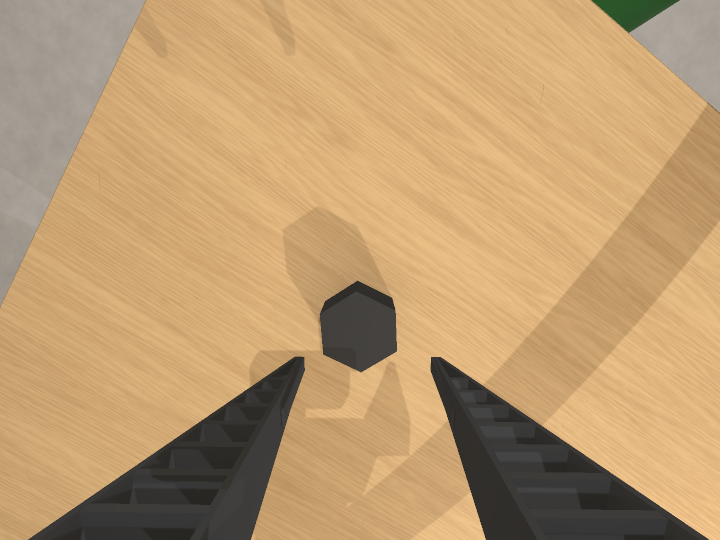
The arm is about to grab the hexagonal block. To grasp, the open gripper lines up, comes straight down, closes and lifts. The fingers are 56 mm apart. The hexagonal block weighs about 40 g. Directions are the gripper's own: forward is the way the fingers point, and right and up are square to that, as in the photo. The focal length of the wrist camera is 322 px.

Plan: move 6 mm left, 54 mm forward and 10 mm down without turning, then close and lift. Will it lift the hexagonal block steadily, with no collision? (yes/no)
yes
